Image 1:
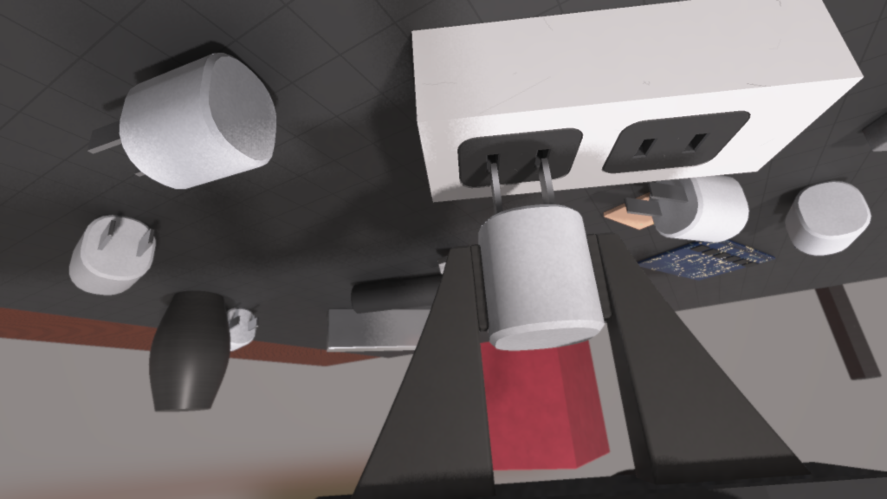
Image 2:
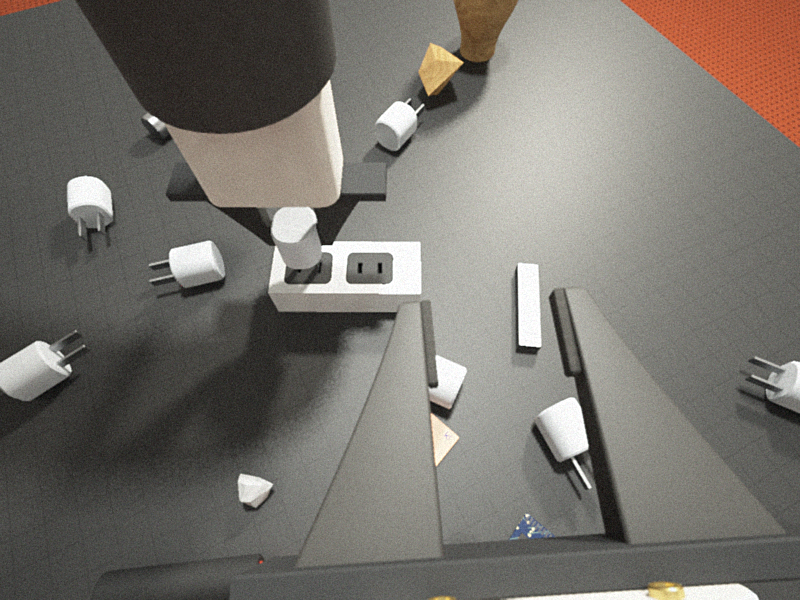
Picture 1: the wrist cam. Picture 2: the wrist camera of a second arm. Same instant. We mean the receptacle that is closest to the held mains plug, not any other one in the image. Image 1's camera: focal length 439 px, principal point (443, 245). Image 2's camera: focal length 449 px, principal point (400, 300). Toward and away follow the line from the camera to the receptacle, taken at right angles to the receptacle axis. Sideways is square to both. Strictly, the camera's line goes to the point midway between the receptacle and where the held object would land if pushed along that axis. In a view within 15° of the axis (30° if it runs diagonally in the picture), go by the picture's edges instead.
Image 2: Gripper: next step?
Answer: It's lined up and straight, so guide it straight in.
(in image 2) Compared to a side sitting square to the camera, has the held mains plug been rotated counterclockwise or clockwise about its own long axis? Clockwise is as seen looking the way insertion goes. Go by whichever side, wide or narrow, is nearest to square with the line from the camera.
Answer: Clockwise
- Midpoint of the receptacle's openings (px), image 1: (517, 161)
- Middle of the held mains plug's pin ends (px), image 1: (517, 166)
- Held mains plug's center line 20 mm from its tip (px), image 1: (528, 237)
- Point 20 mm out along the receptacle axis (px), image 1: (528, 231)
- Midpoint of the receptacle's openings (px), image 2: (308, 267)
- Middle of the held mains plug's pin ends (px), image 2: (308, 266)
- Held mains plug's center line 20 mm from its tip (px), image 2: (301, 248)
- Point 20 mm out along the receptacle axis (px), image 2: (302, 250)
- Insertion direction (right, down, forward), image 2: [0.01, 0.45, 0.89]
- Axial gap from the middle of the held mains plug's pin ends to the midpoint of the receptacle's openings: 2 mm
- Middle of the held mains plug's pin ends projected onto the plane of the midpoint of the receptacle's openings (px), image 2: (308, 267)
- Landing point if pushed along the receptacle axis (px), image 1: (516, 160)
